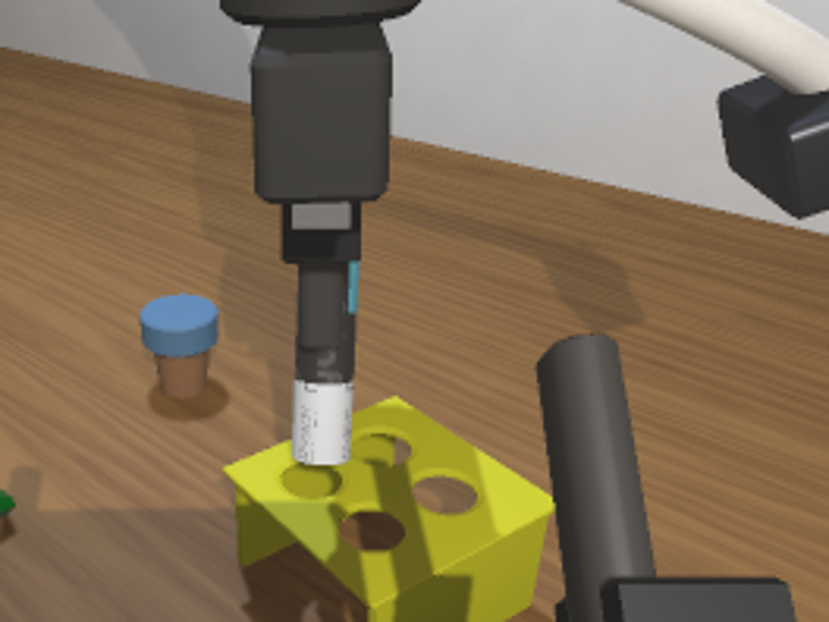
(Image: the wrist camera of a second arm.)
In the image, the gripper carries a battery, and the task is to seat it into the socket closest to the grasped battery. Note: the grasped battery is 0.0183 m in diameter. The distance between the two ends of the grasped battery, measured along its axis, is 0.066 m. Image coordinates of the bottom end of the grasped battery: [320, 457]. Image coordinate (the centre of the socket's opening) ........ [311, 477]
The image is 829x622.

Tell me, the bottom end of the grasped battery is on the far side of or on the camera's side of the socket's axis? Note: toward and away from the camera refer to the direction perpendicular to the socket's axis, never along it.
far side
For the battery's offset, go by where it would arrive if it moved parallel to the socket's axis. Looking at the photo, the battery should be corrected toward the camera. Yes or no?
Yes
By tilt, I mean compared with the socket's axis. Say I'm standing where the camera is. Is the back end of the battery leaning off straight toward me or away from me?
Away
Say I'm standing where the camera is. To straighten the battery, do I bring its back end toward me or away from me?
Toward
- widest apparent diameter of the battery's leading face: 58 px
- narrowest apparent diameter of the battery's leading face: 16 px
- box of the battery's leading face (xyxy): [291, 449, 349, 466]
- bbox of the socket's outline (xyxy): [280, 459, 342, 496]
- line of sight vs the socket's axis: 52°
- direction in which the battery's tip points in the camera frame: [-0.02, 0.98, 0.20]
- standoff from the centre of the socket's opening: 3.1 mm
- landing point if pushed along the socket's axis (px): [320, 465]
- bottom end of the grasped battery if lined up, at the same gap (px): [311, 469]
